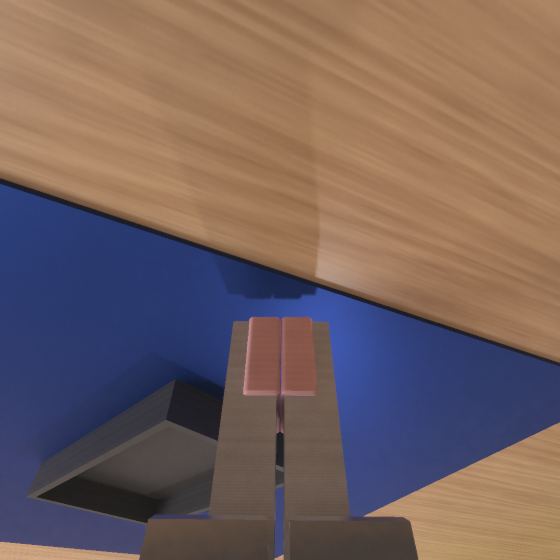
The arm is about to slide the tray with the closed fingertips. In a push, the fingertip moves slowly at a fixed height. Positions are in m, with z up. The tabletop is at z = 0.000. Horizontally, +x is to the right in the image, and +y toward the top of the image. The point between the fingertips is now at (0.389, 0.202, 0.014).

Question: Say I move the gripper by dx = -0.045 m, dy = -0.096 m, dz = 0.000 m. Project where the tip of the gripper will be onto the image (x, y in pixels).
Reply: (188, 458)

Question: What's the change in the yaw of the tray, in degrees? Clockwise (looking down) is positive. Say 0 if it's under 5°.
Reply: 0

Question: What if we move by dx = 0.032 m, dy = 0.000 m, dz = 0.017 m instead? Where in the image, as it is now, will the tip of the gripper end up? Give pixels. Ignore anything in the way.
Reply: (393, 388)

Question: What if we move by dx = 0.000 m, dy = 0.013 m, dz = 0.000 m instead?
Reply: (280, 312)
